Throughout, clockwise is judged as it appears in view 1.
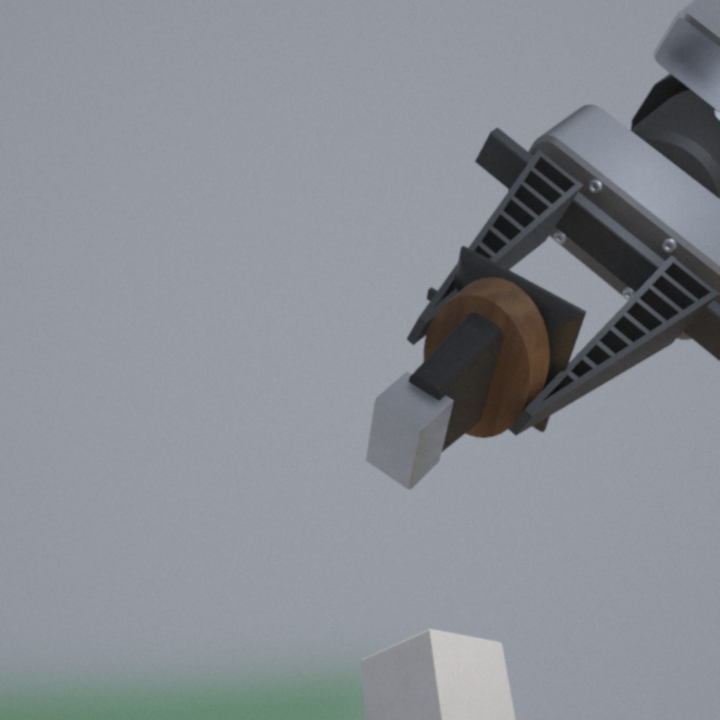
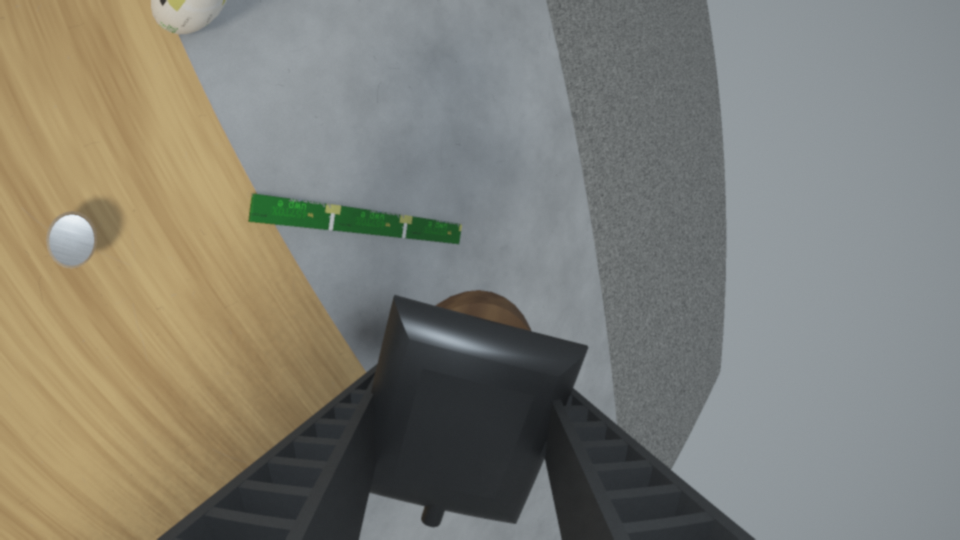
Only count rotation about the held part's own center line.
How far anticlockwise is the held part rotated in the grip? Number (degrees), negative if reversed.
15

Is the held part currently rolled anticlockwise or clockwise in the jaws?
Anticlockwise
